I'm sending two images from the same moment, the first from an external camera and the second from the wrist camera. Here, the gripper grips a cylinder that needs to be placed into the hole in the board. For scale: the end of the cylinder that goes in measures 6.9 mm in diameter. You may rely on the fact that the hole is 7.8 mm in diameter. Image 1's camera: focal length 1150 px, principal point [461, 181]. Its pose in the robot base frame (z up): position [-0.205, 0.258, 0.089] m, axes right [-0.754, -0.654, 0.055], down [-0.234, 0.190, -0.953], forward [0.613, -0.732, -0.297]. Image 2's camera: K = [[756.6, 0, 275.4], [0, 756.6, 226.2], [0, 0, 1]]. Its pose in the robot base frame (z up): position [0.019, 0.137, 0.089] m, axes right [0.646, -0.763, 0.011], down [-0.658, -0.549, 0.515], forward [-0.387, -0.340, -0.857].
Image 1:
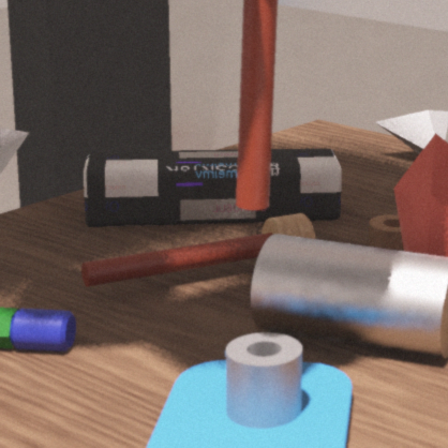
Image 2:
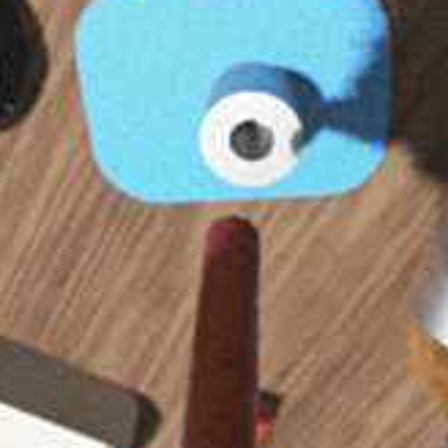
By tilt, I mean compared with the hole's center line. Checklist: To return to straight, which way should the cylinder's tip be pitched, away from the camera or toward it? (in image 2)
The tip should be pitched 2° away from the camera.
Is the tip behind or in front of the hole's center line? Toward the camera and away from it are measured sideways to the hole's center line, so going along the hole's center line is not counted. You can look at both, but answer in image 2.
In front
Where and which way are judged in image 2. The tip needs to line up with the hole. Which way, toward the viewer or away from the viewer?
Away
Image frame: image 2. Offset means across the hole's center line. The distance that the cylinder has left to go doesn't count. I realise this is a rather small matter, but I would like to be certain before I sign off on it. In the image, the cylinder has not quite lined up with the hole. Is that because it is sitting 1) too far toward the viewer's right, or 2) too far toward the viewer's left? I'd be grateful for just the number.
2
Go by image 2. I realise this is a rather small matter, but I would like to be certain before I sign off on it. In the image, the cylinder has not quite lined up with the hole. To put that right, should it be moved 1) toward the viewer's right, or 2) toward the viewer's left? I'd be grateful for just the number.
1
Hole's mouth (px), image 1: [264, 348]
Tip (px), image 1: [252, 204]
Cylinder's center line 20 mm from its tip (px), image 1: [256, 113]
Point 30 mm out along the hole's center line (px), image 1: [264, 222]
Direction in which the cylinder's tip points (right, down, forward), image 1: [-0.09, 0.95, 0.30]
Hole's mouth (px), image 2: [251, 140]
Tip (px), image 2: [232, 239]
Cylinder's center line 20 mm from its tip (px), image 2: [225, 348]
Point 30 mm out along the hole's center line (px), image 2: [247, 236]
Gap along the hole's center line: 34.5 mm
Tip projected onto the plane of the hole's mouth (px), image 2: [240, 127]
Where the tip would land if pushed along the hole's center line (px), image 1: [252, 351]
